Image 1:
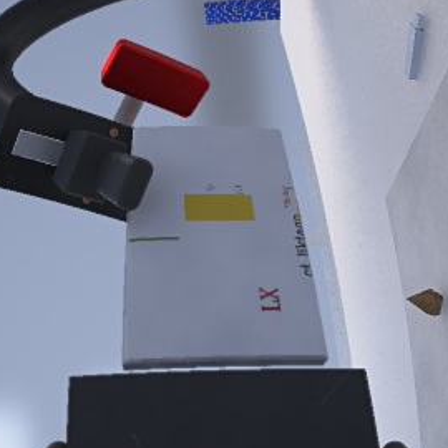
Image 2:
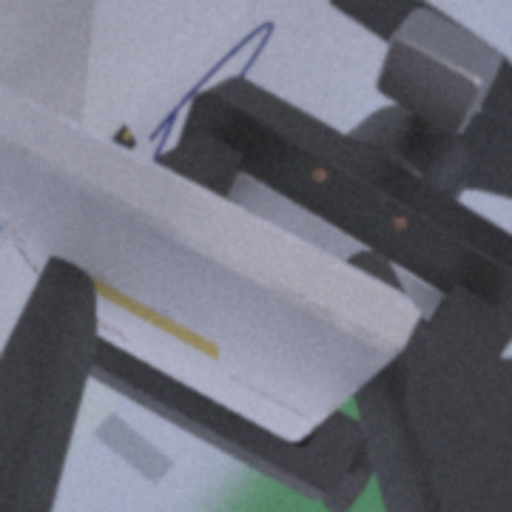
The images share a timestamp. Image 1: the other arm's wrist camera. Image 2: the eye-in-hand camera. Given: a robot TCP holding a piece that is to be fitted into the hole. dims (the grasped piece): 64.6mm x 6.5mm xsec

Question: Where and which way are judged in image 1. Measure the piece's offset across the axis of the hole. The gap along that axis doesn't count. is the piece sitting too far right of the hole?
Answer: yes
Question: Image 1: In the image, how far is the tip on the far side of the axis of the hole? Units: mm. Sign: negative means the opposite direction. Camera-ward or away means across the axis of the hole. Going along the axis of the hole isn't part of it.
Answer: 2
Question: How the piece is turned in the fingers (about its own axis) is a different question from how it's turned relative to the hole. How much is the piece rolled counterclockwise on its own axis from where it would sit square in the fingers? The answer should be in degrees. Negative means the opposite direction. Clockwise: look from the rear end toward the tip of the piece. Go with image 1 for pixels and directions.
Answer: -29
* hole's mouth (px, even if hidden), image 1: (220, 382)
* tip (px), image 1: (227, 363)
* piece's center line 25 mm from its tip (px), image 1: (222, 297)
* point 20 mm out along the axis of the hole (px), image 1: (216, 326)
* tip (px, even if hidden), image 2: (183, 368)
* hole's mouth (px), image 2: (196, 373)
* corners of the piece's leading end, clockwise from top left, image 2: (77, 297), (303, 422), (294, 439), (67, 313)
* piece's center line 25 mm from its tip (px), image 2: (179, 348)
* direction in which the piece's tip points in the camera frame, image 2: [0.00, 0.25, 0.97]
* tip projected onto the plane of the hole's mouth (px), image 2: (185, 372)
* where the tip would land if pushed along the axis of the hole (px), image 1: (229, 384)
